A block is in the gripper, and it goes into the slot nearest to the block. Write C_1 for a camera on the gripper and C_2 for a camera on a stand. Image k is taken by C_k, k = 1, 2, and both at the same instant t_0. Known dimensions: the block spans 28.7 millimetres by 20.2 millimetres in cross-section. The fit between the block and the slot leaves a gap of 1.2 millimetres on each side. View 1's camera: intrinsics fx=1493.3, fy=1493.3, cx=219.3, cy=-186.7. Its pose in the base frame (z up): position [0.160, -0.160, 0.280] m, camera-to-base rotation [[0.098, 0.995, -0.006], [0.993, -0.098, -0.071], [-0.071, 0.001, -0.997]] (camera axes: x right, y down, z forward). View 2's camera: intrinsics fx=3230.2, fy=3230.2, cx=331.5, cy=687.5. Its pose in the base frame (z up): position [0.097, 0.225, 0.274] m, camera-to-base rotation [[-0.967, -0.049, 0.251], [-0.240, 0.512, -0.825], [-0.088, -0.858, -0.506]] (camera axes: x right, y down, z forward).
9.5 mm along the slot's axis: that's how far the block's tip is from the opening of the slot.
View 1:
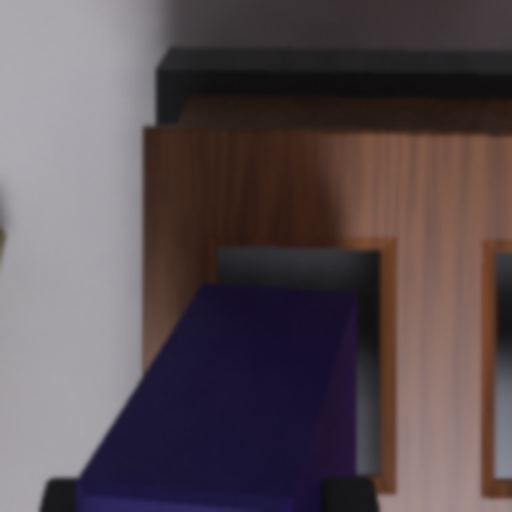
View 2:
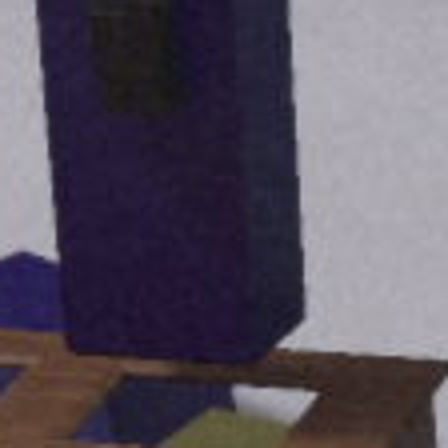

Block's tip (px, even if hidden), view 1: x=280, y=395
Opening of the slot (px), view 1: x=298, y=363
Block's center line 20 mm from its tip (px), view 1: x=254, y=460
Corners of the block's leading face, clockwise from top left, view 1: x=211, y=288, x=349, y=297, x=349, y=503, x=211, y=491
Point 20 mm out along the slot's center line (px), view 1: x=295, y=423
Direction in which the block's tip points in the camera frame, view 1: [0.19, 0.00, 0.98]
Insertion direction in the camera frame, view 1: [0.07, 0.00, 1.00]
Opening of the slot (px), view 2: x=193, y=408
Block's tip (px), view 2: x=187, y=340
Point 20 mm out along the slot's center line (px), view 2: x=177, y=279
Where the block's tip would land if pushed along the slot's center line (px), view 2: x=195, y=401
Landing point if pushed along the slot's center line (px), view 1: x=282, y=368
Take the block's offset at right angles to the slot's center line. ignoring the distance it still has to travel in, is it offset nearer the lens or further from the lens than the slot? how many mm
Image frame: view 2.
further from the lens, 2.3 mm
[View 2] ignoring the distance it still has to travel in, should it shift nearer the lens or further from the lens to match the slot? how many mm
nearer the lens, 2.3 mm
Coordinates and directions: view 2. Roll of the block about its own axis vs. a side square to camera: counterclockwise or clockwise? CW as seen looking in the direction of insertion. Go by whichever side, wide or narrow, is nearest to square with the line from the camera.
Clockwise
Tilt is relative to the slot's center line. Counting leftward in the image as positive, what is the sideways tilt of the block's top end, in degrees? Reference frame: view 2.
-3°
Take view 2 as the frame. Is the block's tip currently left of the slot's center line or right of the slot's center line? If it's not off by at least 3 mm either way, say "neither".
neither
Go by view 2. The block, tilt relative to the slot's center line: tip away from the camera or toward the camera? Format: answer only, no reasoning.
Toward
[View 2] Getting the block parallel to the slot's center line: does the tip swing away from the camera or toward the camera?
Away
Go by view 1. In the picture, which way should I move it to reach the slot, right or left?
right
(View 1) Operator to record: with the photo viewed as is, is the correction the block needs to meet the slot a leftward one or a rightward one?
Rightward
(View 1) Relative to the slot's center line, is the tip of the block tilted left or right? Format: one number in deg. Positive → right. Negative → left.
7
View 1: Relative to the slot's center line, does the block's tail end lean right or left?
Left
